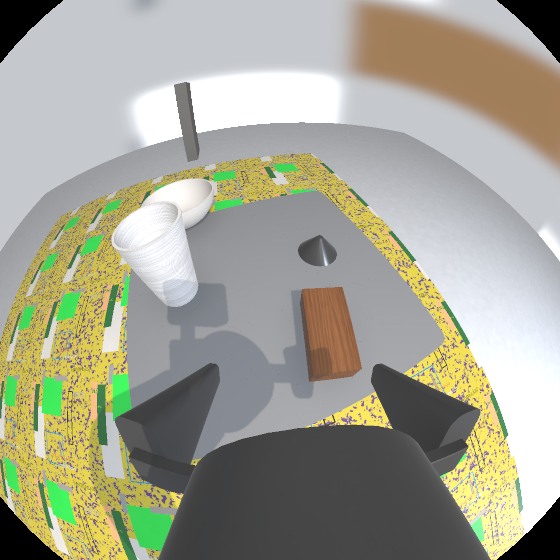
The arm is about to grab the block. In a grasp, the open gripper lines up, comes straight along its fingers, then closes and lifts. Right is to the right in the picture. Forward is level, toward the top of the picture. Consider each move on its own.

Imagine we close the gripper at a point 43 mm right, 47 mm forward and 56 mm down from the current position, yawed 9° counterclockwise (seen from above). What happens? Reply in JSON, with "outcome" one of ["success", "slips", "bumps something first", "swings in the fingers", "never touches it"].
{"outcome": "success"}

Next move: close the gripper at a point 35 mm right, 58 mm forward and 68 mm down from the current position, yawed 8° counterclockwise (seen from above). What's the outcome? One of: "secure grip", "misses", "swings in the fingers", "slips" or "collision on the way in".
secure grip

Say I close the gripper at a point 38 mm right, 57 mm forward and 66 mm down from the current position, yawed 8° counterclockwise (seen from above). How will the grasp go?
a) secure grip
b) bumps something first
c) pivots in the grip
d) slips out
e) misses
a

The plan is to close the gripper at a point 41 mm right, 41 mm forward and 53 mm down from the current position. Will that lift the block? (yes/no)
no

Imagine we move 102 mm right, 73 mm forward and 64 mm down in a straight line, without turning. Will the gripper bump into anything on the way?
Yes.

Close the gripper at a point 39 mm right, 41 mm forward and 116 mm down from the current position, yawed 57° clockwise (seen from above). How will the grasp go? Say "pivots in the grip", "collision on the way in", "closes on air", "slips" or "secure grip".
collision on the way in
